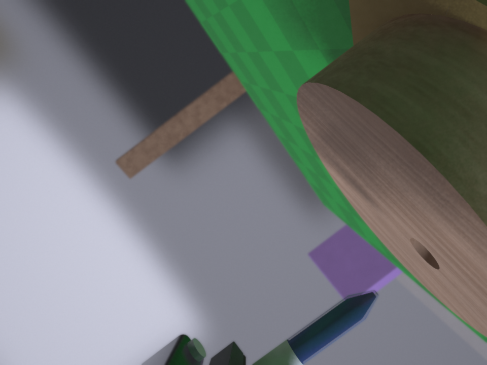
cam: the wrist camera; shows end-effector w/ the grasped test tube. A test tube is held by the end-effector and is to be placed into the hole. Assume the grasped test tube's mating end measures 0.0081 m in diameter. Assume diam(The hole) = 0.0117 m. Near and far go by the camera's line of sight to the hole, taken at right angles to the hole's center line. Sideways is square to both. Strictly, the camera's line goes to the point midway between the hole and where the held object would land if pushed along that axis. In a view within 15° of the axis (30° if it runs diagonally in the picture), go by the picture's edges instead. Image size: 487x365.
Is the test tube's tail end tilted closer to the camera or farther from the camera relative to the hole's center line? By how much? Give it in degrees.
2 deg closer
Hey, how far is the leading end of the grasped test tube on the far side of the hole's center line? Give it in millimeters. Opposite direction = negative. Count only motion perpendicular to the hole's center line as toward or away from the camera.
-1.2
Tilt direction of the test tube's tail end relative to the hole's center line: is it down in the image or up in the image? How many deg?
1 deg up
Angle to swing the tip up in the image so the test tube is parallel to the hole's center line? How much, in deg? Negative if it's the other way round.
+1
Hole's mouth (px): [424, 253]
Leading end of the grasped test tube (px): [376, 292]
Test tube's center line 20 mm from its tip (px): [321, 332]
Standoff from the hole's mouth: 18.5 mm
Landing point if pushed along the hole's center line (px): [426, 254]
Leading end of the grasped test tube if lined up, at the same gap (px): [374, 291]
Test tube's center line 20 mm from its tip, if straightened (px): [322, 333]
